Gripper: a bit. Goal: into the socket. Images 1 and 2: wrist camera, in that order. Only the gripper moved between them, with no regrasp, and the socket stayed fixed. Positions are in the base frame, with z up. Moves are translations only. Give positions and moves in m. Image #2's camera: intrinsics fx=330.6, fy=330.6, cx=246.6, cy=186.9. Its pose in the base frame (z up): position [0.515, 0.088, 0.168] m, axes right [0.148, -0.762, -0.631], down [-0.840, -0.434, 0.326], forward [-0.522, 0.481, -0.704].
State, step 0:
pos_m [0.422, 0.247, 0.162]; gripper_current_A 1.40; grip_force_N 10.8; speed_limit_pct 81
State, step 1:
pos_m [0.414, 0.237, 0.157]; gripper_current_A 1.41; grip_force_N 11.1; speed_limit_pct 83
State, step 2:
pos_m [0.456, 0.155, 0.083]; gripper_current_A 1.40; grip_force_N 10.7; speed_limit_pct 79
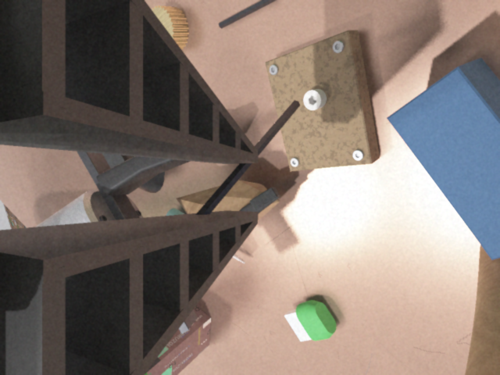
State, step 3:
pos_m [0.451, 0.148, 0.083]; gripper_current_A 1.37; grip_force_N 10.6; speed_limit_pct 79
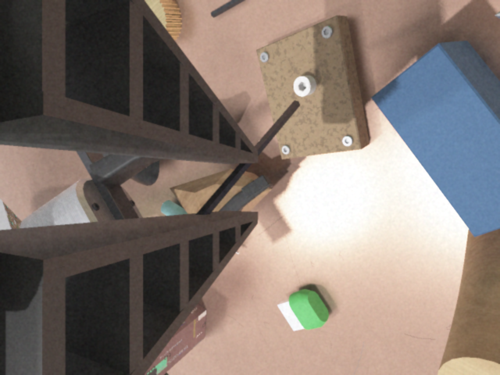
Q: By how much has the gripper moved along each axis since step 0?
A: [0.029, -0.099, -0.079]

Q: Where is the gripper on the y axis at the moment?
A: 0.148

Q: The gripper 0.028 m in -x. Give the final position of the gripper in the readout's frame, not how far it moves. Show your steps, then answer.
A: Now at [0.451, 0.148, 0.083]
Move by [-0.028, 0.000, 0.000]
x: 0.451 - 0.028 = 0.423
y: 0.148 + 0.000 = 0.148
z: 0.083 + 0.000 = 0.083
Answer: [0.423, 0.148, 0.083]
